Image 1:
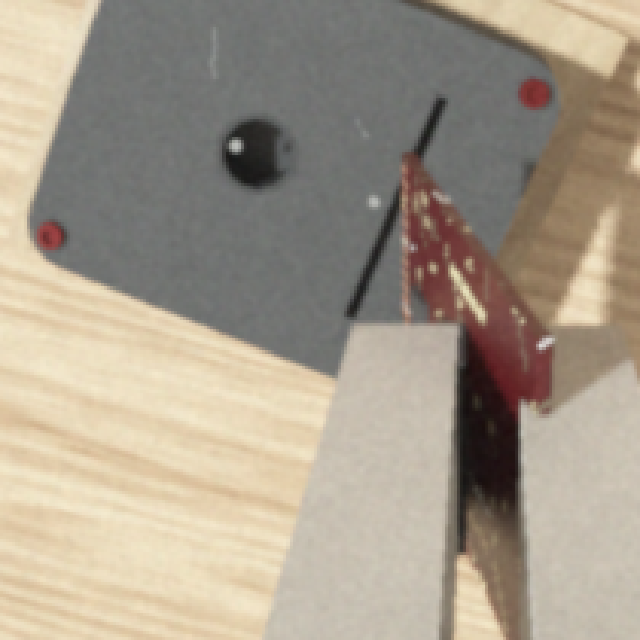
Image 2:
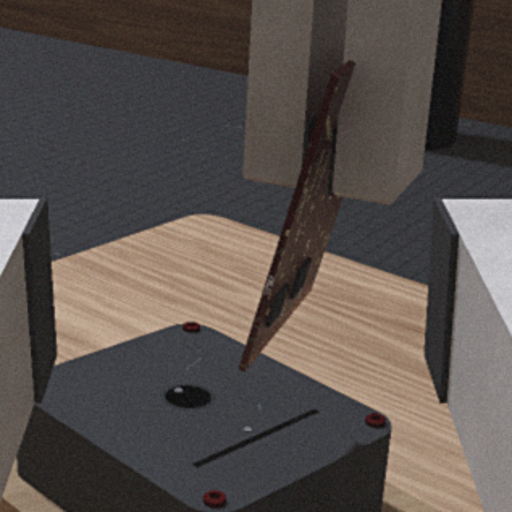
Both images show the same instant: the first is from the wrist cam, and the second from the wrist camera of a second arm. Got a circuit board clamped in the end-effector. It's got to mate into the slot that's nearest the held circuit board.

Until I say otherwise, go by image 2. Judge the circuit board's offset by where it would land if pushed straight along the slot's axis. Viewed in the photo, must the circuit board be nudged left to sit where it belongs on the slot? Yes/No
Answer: Yes
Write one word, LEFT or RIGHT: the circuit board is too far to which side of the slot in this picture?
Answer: RIGHT
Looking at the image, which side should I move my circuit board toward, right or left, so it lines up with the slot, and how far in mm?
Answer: Left, 2.3 mm
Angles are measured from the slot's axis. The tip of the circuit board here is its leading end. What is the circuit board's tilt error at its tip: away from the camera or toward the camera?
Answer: The tip is off by 9° away from the camera.
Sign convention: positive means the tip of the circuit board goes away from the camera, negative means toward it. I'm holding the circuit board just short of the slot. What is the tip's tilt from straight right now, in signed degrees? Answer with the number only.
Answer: 9
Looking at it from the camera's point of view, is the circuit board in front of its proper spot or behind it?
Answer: front
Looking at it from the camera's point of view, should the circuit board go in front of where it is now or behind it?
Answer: behind
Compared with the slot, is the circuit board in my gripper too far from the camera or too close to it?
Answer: It's too close to the camera.
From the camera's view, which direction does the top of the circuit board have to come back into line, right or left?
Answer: Left
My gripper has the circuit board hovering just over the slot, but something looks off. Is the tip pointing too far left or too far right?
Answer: Too far left.
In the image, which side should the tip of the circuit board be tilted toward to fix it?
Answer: Right
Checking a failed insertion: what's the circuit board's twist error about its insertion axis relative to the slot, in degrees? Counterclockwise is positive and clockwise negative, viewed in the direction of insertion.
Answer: 23°
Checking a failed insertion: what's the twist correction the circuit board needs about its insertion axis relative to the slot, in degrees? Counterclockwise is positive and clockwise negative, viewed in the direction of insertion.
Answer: -23°
